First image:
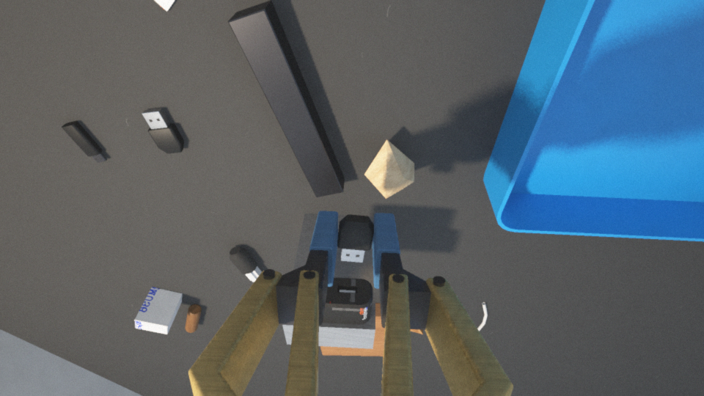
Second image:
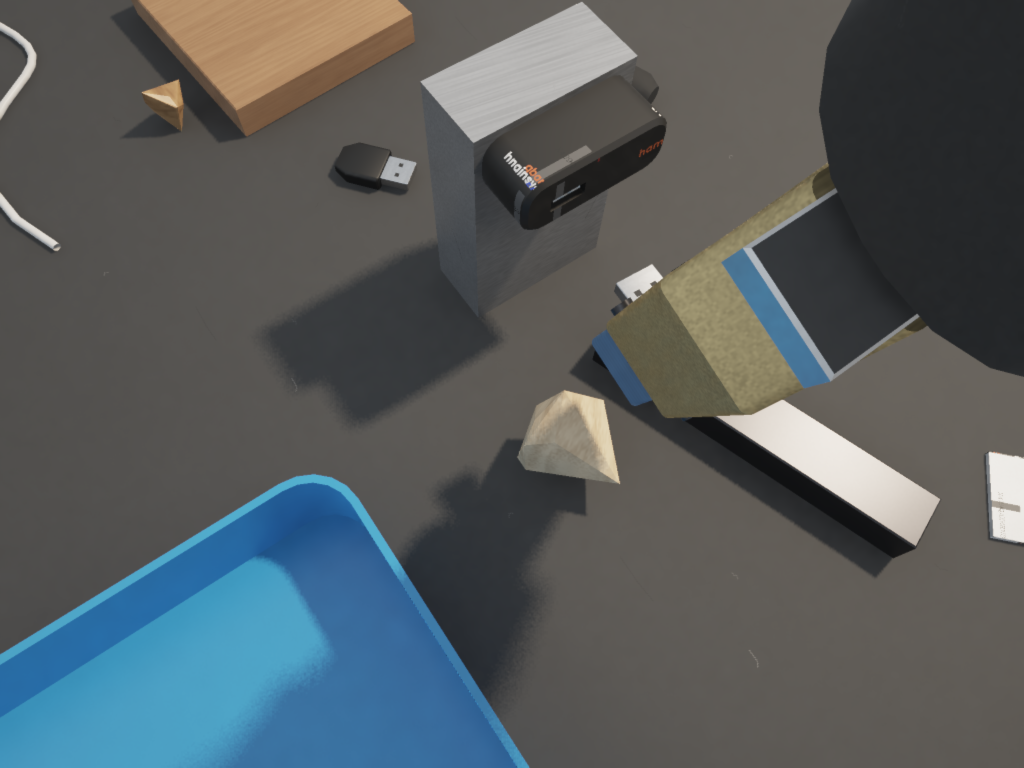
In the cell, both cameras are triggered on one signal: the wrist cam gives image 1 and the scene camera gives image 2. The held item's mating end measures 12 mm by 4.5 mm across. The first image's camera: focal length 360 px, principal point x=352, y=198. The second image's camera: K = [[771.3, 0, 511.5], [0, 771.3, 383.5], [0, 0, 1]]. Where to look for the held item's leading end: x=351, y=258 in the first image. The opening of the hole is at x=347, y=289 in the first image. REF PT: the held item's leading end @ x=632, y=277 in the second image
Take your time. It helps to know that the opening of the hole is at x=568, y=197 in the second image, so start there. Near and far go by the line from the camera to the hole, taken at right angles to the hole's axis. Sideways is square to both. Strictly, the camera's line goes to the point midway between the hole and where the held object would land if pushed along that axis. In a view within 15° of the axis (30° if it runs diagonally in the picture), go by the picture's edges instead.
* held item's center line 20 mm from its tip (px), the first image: x=355, y=234
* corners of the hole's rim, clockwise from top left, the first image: x=337, y=285, x=357, y=286, x=357, y=293, x=337, y=292
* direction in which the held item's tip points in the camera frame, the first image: [-0.09, 0.72, 0.68]
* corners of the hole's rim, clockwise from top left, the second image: x=551, y=201, x=586, y=182, x=584, y=192, x=550, y=212
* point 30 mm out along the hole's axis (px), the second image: x=633, y=270
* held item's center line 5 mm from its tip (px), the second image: x=643, y=291
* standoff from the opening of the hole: 32 mm
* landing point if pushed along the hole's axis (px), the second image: x=562, y=198
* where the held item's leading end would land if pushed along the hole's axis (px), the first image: x=350, y=290
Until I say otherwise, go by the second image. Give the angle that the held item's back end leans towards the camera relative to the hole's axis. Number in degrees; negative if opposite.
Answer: 2
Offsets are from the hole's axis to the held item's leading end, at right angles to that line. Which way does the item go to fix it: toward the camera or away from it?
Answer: Away from the camera, 2 mm.
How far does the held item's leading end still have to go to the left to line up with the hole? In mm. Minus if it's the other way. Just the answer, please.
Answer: -1
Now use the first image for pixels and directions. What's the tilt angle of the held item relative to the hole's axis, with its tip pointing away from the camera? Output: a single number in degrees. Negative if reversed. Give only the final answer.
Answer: 0
